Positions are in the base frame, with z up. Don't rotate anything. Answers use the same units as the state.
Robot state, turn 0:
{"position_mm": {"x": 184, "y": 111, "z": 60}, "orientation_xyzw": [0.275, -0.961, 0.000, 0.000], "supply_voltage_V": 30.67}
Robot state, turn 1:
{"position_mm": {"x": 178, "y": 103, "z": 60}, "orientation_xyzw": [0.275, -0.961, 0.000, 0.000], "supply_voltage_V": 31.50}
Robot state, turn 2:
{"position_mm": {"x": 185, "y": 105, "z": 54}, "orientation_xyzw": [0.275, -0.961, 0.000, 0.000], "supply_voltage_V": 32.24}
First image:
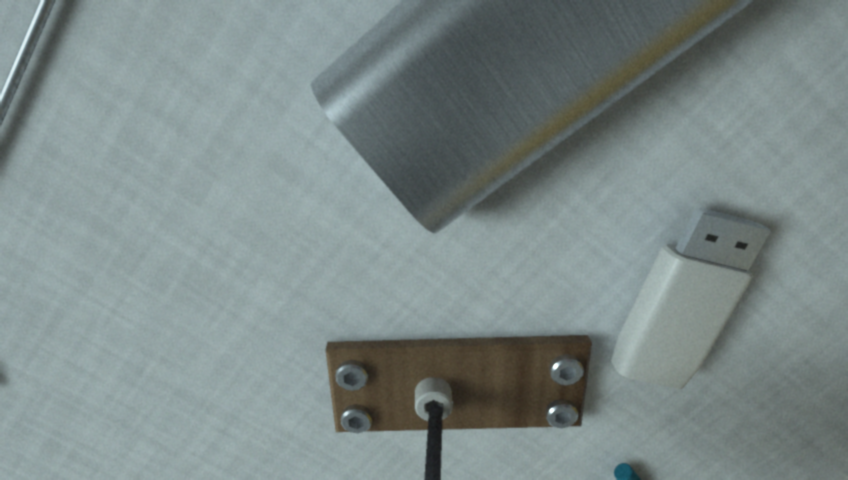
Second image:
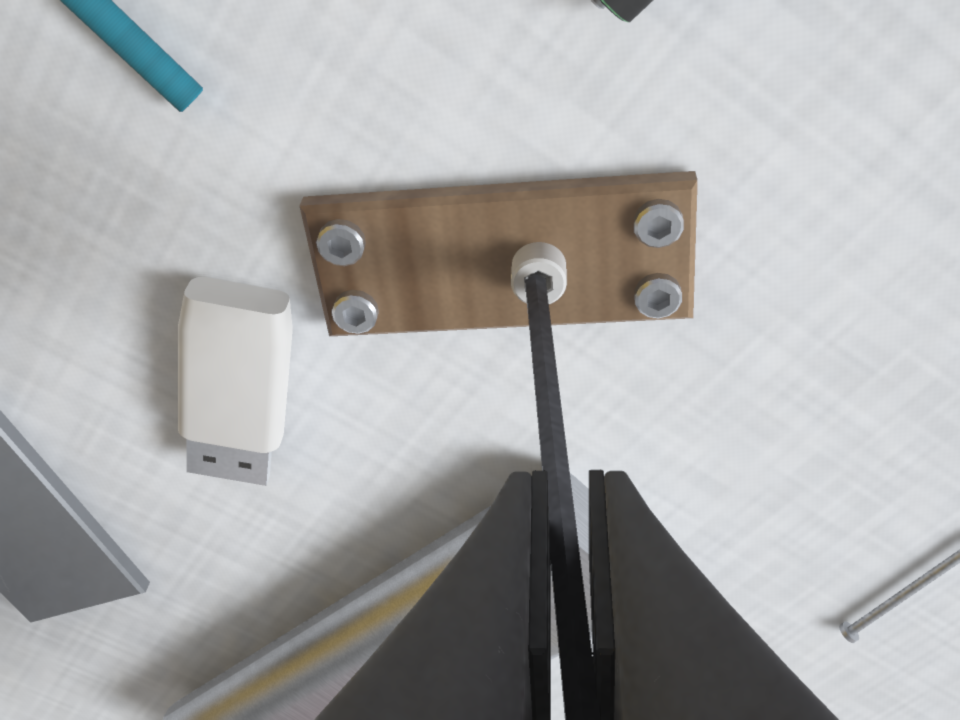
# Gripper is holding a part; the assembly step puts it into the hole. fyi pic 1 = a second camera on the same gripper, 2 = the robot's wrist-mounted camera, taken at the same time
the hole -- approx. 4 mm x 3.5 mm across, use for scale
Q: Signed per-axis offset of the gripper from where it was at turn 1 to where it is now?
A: {"x": 7, "y": 2, "z": -6}

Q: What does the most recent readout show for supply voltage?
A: 32.24 V

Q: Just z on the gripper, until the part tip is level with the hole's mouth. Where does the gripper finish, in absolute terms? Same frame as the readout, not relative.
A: {"x": 185, "y": 105, "z": 54}
